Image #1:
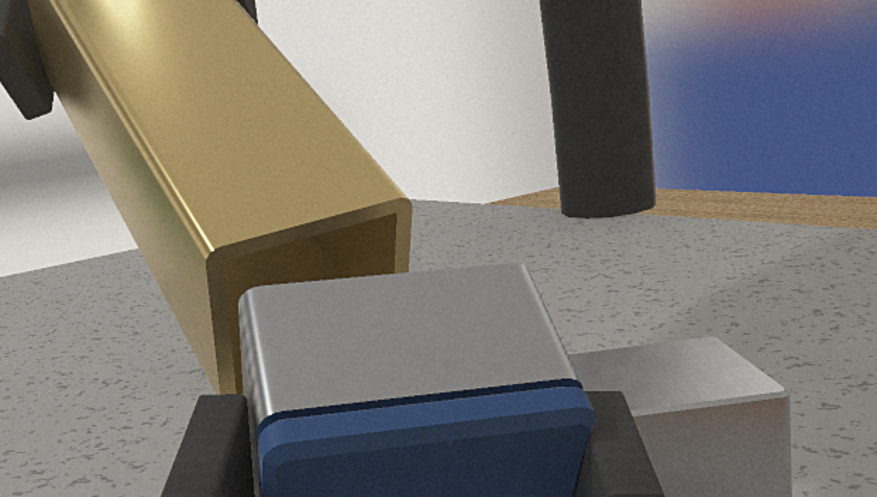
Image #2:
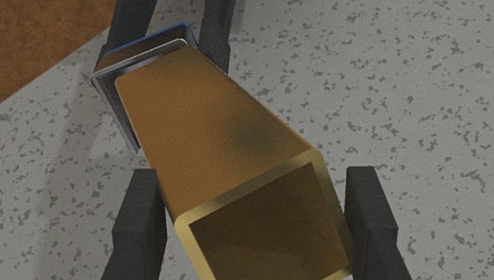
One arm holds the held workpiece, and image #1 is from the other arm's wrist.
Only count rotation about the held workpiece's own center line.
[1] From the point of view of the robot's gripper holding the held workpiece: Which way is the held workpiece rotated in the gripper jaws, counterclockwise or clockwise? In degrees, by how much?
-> 21° counterclockwise
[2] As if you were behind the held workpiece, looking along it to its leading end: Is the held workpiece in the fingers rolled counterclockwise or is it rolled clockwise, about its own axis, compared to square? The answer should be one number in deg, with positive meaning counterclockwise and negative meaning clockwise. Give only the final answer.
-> 21
